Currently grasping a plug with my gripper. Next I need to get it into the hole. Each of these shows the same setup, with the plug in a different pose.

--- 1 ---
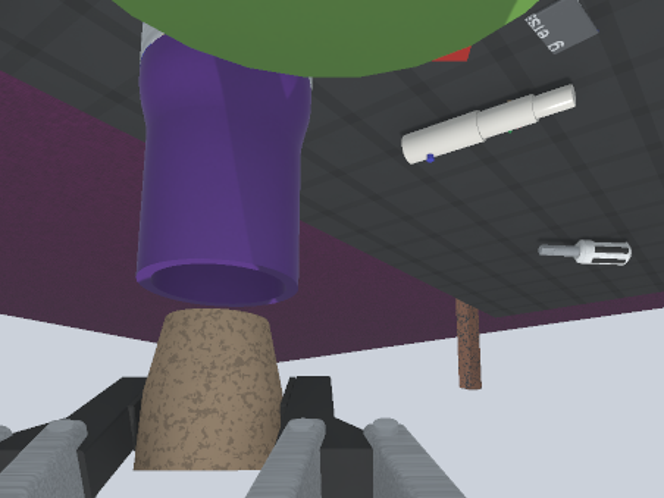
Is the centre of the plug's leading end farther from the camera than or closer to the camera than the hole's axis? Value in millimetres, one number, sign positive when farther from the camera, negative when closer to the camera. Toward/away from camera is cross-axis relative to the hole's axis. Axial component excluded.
0
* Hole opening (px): (219, 285)
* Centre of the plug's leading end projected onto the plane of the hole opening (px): (219, 285)

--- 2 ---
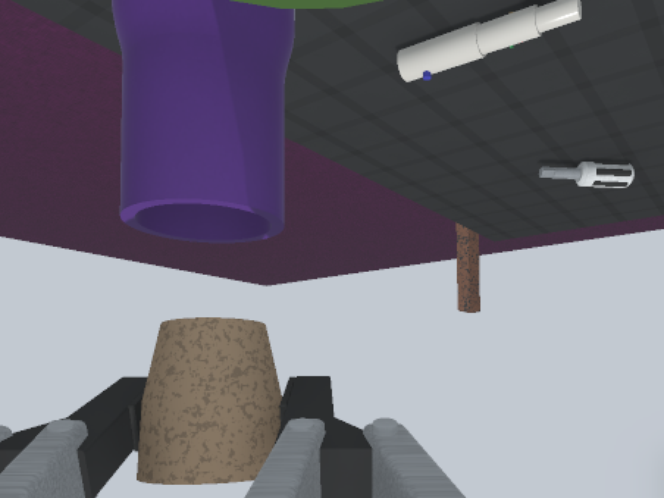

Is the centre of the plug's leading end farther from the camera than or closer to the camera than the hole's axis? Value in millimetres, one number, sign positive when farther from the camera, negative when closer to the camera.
-2
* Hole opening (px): (205, 223)
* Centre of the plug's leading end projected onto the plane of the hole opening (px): (215, 221)

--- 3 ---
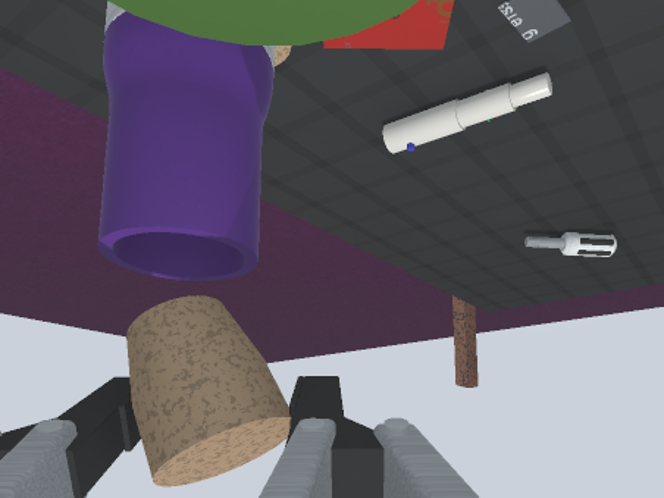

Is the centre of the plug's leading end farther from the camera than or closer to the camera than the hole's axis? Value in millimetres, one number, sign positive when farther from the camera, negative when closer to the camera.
0
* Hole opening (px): (181, 257)
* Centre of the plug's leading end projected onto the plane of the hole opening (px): (181, 257)

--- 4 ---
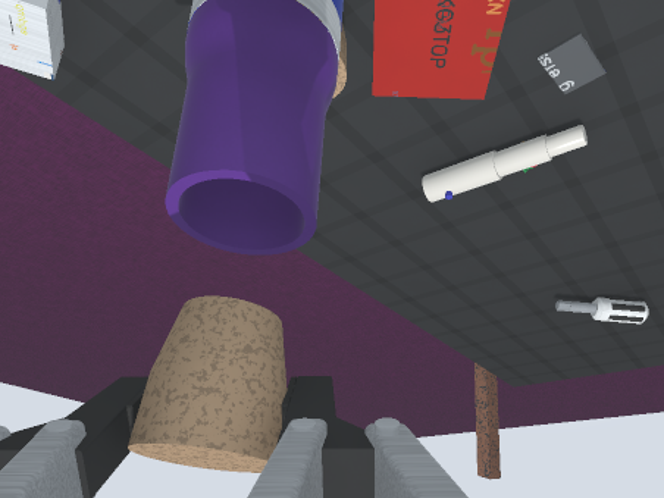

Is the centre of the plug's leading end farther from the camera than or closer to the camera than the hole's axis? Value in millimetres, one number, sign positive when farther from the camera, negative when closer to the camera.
3
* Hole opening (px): (242, 217)
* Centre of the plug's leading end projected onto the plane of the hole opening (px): (245, 224)

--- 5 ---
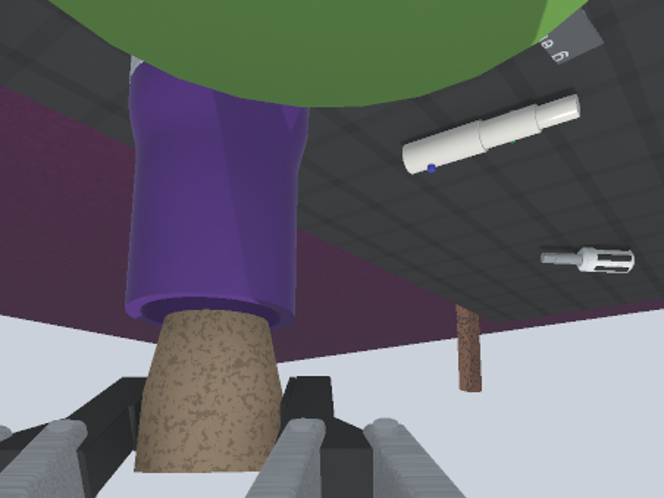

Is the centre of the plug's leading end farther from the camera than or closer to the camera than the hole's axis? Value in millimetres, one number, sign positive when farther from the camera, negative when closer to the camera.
4
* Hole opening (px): (212, 316)
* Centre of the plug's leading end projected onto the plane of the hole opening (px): (217, 320)

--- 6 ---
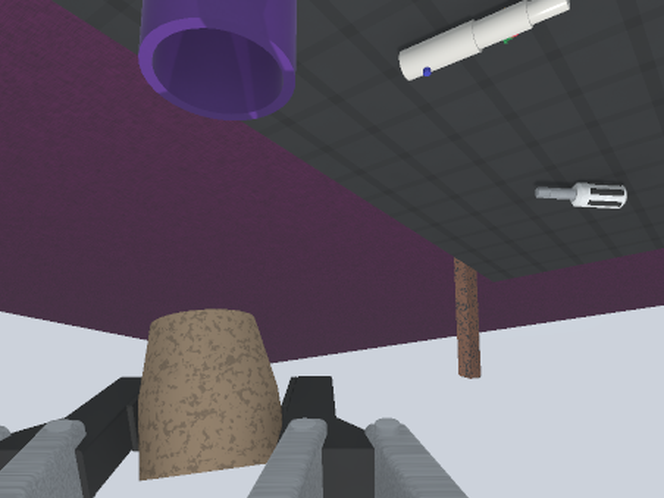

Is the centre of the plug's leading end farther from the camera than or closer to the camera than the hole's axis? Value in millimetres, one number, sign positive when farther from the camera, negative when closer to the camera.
6
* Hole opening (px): (219, 75)
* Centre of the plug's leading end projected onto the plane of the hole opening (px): (215, 90)

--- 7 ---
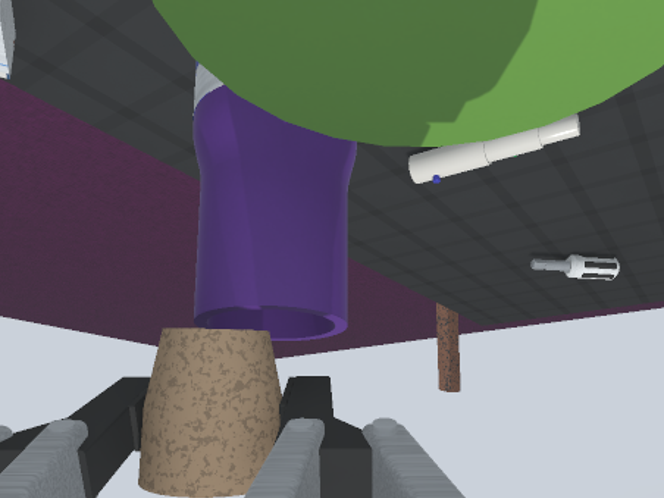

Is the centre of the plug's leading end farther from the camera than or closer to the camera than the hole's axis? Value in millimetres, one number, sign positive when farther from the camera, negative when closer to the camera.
-7
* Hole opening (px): (272, 325)
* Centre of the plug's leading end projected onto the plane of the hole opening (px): (217, 316)

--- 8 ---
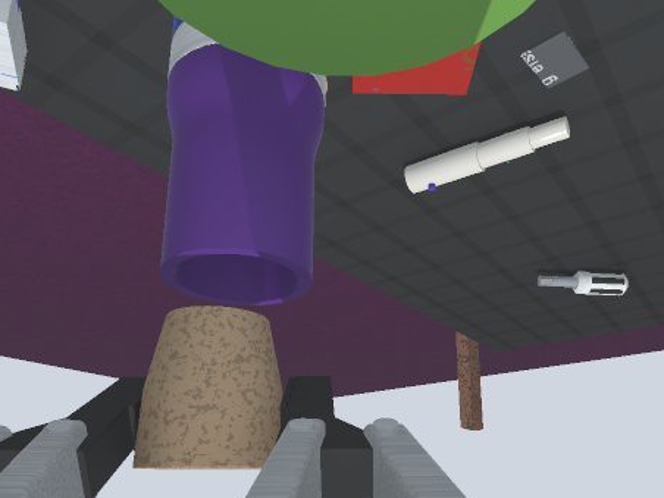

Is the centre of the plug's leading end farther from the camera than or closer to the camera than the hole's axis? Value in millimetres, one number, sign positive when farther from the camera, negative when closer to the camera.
-5
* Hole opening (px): (238, 280)
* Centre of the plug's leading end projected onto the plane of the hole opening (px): (222, 270)
